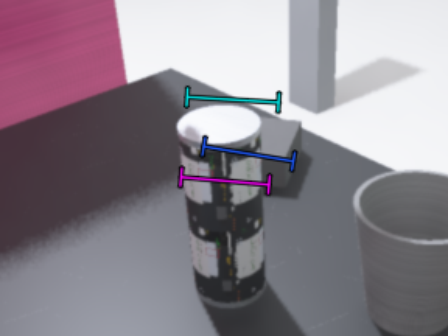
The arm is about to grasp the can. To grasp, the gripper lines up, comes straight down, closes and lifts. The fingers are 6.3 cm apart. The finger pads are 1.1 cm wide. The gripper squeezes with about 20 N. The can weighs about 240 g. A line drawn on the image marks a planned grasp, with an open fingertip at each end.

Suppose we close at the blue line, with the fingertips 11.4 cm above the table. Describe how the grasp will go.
A finger hits the can on the way in.
